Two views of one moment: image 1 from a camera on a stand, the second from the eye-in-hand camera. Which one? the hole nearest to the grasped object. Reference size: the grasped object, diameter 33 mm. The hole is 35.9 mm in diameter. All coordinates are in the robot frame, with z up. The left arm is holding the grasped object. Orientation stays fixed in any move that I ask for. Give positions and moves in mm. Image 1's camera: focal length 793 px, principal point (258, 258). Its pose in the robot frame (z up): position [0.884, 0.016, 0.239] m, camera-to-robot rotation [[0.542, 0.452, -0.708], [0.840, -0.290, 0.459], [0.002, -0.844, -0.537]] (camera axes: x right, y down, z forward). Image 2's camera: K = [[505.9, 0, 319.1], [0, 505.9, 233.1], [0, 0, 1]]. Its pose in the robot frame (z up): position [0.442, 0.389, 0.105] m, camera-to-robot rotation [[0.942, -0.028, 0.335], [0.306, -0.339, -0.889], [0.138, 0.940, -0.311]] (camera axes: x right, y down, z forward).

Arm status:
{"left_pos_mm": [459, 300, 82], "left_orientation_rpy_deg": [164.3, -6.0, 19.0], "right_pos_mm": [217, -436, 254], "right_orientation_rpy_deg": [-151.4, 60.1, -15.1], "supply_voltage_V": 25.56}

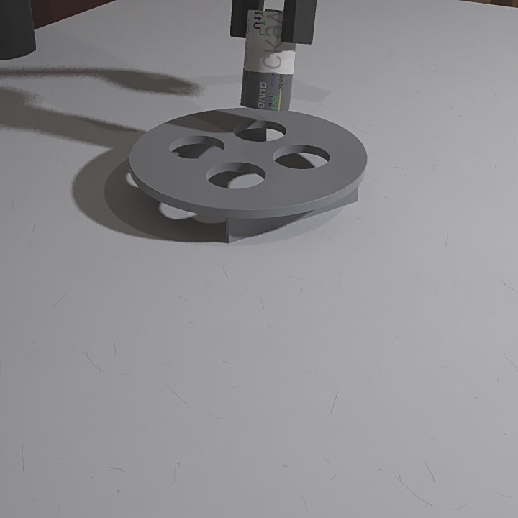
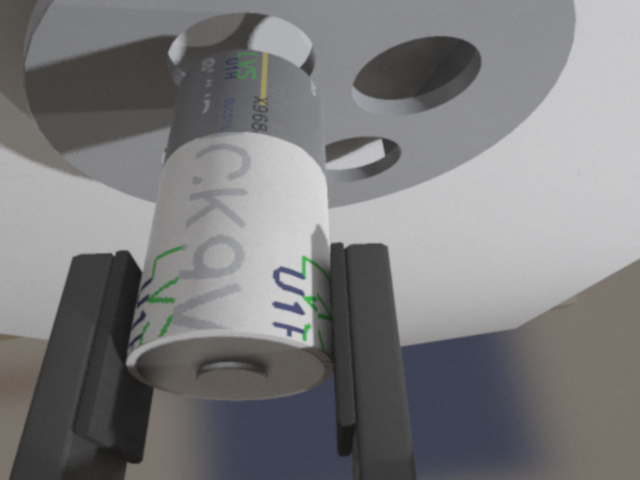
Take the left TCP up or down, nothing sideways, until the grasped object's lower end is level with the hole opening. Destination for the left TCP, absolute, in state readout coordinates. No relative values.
[459, 300, 67]
